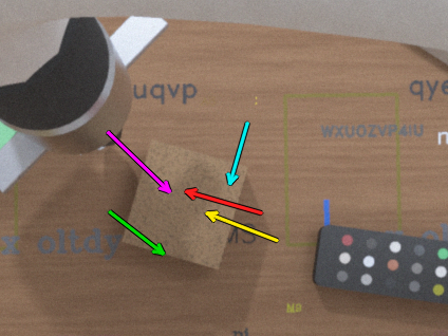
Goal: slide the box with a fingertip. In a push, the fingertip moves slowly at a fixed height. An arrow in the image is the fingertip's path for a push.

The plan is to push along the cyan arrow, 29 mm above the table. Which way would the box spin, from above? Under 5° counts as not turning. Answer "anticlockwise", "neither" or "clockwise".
clockwise

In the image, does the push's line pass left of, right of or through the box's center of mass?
Right of it

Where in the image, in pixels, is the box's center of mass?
[187, 206]

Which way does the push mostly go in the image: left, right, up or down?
down

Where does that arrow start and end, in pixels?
From [247, 123] to [230, 183]
